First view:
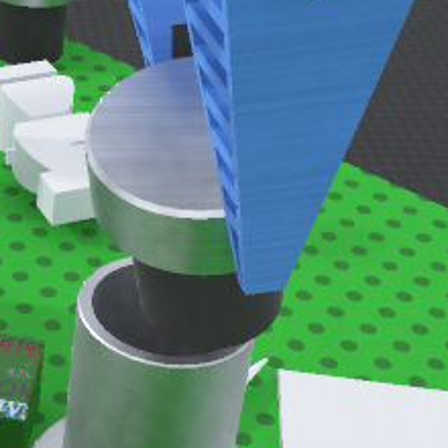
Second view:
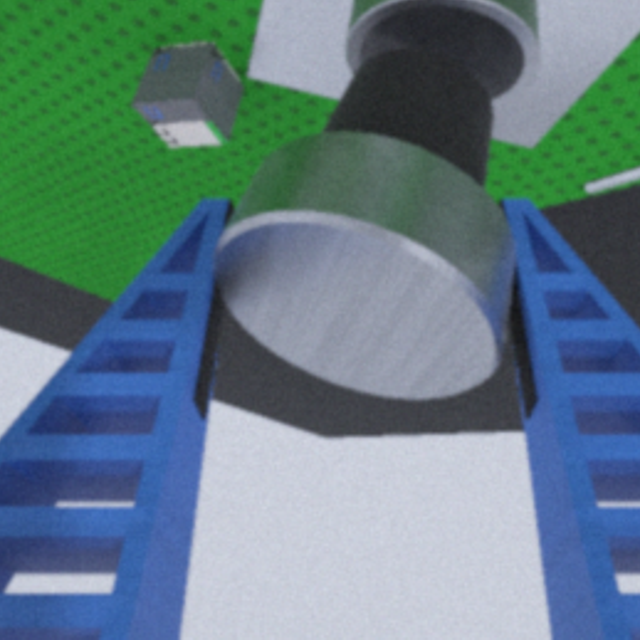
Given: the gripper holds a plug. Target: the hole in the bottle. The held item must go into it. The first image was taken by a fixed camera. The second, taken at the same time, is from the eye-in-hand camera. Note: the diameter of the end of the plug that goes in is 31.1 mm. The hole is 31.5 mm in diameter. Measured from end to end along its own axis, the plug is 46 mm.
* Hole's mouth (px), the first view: (167, 307)
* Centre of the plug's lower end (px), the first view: (210, 293)
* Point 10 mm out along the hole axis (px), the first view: (173, 268)
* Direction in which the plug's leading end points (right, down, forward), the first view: [0.14, 0.73, 0.67]
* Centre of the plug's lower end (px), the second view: (419, 108)
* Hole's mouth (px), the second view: (440, 62)
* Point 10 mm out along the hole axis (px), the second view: (438, 104)
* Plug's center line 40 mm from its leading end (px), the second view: (360, 283)
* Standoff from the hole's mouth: 6 mm
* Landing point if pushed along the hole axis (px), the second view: (421, 84)
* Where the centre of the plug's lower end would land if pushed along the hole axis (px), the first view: (207, 315)

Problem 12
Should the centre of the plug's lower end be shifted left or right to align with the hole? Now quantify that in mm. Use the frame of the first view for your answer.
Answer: Left, 8 mm

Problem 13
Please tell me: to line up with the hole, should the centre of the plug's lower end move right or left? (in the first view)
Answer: Left

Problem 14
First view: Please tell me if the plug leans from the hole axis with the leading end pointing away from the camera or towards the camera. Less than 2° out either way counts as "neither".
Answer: Away

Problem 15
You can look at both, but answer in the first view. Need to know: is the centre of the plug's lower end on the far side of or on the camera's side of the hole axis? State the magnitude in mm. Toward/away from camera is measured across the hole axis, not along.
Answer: Camera's side, 1 mm

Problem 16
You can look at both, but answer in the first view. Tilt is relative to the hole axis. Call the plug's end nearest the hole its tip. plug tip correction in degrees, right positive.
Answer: -8

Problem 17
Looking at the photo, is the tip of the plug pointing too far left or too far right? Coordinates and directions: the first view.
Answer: It's pointing too far right.

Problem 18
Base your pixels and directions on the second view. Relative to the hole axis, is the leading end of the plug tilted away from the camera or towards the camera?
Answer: Away
